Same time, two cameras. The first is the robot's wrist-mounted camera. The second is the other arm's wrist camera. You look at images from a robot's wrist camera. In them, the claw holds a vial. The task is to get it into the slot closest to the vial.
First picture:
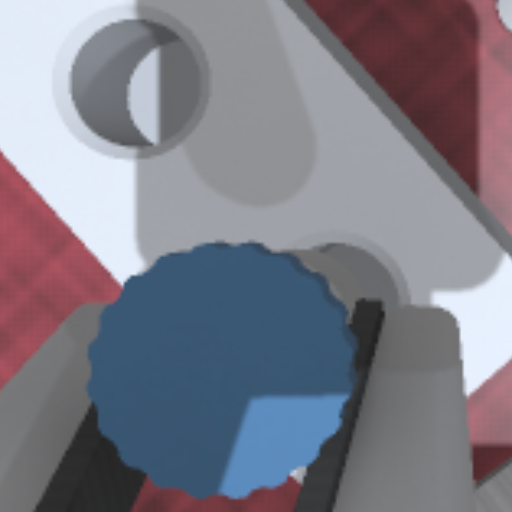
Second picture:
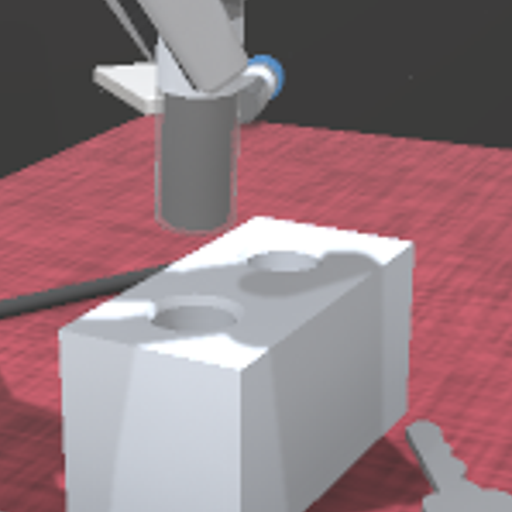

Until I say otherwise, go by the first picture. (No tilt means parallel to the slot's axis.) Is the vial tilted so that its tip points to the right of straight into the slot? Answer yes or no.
no
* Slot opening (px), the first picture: (332, 307)
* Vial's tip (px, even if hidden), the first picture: (298, 315)
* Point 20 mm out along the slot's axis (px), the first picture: (301, 321)
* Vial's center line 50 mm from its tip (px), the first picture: (231, 363)
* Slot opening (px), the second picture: (194, 312)
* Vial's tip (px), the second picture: (194, 222)
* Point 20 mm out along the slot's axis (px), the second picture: (193, 213)
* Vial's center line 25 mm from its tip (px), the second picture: (198, 95)
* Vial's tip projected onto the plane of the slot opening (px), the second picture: (195, 310)
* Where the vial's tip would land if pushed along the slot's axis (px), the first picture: (326, 303)
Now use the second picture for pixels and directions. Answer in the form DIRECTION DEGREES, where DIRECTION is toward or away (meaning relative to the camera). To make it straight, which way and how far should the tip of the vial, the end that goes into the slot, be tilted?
toward 5
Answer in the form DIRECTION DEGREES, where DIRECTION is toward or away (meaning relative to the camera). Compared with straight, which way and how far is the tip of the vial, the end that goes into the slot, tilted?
away 5
